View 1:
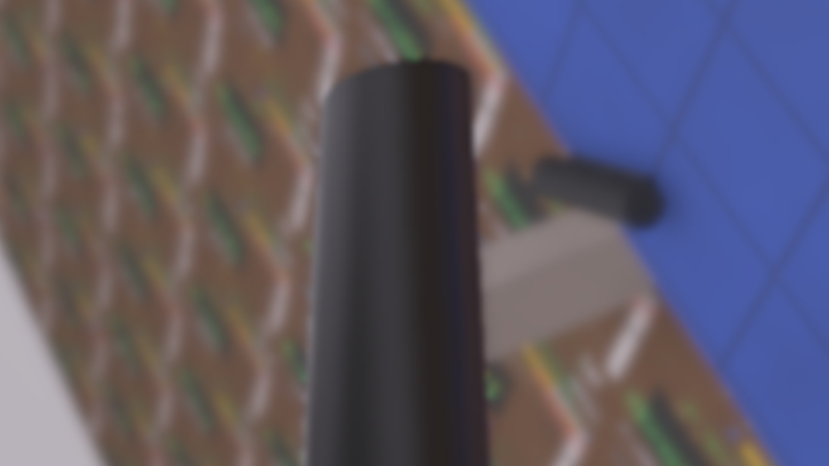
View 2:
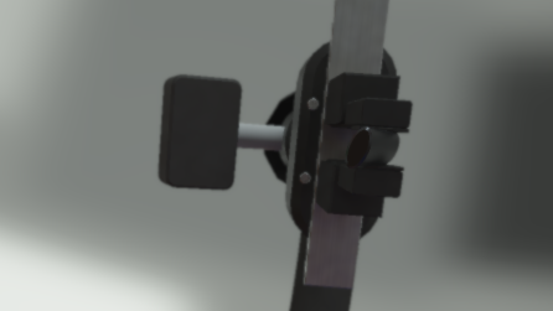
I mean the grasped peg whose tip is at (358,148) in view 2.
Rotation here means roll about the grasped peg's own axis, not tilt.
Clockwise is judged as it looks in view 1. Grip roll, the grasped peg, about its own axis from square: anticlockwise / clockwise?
anticlockwise
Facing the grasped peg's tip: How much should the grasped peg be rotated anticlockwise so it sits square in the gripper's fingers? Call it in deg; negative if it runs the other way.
16.6
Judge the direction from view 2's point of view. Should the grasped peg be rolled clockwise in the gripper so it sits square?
no
